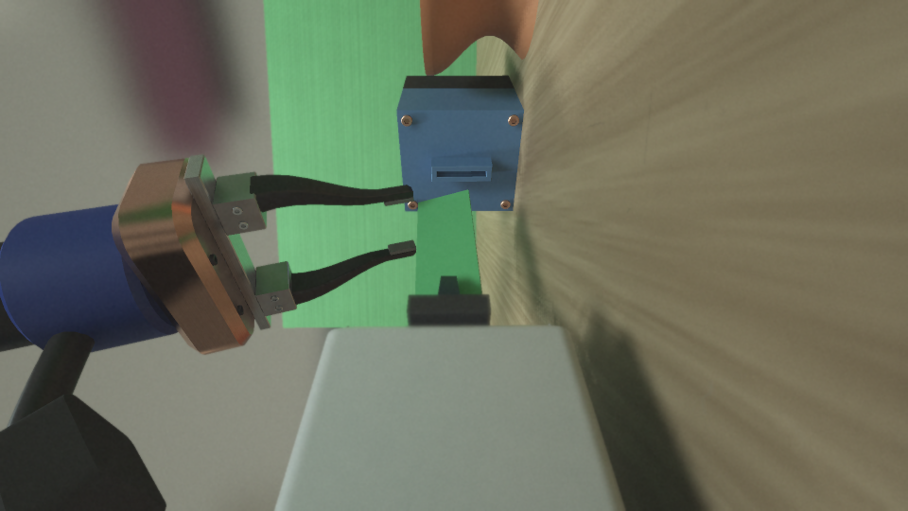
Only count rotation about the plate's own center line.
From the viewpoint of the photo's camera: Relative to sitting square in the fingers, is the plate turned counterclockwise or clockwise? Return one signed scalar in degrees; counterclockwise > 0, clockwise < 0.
+16

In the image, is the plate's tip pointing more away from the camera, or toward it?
away
